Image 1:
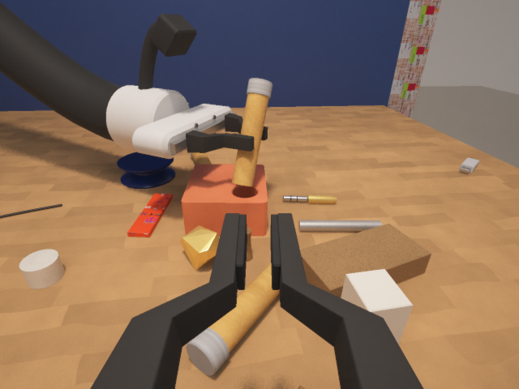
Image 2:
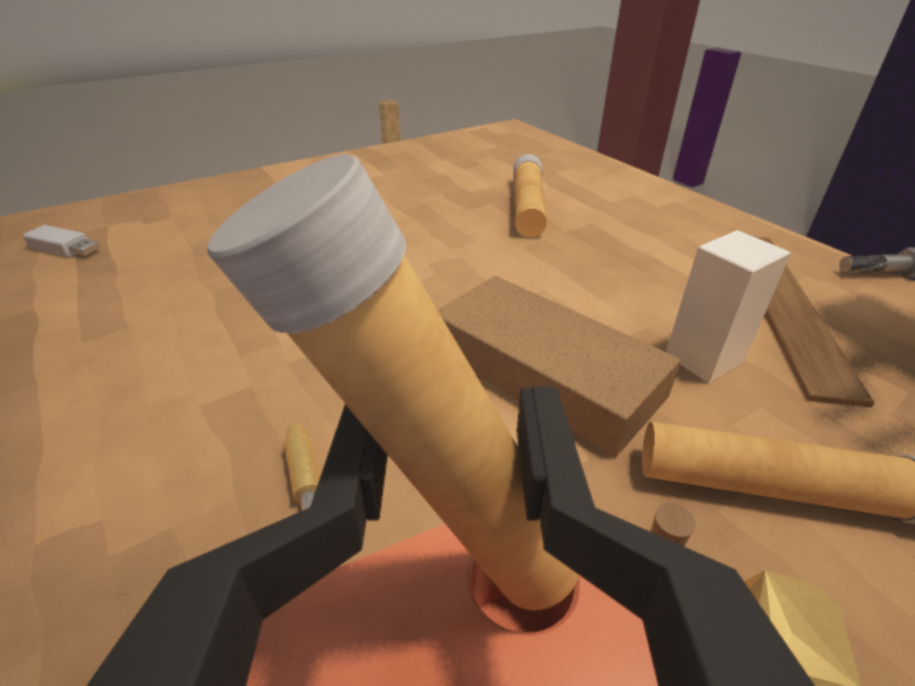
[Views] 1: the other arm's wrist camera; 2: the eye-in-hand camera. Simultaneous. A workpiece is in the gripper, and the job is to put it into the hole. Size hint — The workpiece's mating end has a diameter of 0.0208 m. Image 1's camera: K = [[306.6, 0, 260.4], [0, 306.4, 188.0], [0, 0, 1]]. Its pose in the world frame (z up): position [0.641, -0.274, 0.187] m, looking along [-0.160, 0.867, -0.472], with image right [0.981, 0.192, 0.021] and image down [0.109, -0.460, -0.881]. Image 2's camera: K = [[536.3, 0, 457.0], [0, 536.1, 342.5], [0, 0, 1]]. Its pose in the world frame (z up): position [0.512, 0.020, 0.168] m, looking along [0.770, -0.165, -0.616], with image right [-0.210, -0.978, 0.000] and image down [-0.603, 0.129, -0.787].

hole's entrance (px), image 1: x=245, y=191
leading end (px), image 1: x=242, y=184
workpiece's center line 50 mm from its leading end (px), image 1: x=251, y=134
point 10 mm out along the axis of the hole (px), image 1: x=244, y=182
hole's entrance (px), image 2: x=522, y=576
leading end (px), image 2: x=537, y=565
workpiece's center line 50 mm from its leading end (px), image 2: x=446, y=435
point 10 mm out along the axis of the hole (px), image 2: x=525, y=555
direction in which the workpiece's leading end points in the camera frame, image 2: [0.42, 0.71, 0.56]
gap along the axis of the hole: 8.5 mm
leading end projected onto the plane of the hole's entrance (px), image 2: x=534, y=583
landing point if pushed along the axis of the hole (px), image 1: x=242, y=191
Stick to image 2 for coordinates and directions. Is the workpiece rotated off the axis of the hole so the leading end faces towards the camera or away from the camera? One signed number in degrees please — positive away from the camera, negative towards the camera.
6.7
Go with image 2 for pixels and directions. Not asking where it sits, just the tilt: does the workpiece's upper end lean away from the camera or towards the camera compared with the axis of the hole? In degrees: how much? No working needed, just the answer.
towards, 6.7°
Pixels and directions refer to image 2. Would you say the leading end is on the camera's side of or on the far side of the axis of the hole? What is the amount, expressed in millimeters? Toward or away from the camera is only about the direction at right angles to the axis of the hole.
camera's side, 0.9 mm
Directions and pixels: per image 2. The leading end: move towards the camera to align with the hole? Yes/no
no
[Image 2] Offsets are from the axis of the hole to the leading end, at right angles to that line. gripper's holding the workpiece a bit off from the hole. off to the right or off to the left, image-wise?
to the right
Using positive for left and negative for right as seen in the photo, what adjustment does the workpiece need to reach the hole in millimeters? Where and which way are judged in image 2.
+3.1 mm
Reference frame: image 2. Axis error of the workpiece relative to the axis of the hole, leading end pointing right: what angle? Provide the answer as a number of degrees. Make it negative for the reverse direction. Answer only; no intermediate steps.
24.2
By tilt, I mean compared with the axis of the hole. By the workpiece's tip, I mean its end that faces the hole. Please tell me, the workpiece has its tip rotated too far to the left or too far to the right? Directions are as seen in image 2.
Too far to the right.
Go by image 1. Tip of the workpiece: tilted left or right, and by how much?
Left by 10.7°
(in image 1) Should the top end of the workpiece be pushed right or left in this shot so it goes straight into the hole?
Left.
